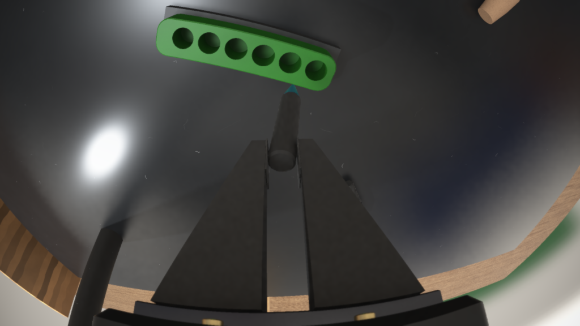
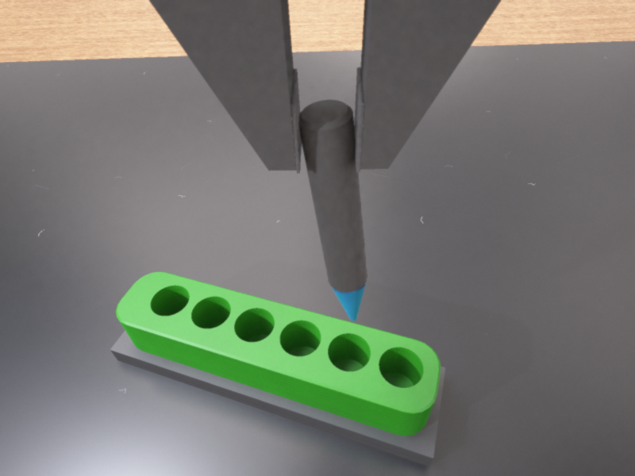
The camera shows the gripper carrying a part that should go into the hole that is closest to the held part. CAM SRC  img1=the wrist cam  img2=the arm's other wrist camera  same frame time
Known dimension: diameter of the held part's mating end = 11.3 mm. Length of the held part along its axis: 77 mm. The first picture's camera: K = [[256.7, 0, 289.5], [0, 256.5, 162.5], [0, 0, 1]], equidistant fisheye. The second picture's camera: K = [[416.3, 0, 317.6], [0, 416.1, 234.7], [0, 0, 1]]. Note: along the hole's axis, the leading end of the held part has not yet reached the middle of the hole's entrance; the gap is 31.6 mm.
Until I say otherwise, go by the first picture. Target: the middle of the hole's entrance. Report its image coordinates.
[290, 62]
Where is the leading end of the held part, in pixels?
[292, 85]
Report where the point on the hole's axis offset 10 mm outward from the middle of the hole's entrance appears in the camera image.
[290, 67]
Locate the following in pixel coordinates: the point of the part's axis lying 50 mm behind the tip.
[286, 127]
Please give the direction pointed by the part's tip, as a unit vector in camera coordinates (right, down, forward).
[0.07, -0.65, 0.75]
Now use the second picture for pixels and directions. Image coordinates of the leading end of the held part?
[353, 318]
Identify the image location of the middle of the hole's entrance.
[349, 351]
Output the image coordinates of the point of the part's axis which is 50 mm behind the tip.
[337, 206]
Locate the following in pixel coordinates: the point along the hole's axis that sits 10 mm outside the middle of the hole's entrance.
[349, 338]
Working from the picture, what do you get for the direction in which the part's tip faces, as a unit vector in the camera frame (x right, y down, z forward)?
[0.14, 0.70, 0.70]
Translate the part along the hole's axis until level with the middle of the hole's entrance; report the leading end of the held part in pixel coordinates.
[350, 364]
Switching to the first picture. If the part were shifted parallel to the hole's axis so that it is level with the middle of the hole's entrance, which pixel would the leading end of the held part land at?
[290, 69]
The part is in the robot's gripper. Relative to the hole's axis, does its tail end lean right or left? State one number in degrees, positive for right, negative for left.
-7
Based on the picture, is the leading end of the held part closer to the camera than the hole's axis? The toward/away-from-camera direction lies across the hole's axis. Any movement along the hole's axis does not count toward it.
no
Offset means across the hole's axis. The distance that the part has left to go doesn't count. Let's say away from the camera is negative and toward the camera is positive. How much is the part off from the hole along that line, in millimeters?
-6 mm
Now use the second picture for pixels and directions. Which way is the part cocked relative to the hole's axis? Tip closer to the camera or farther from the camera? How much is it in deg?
farther, 1°
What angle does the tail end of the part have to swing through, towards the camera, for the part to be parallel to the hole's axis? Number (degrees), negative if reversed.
-1
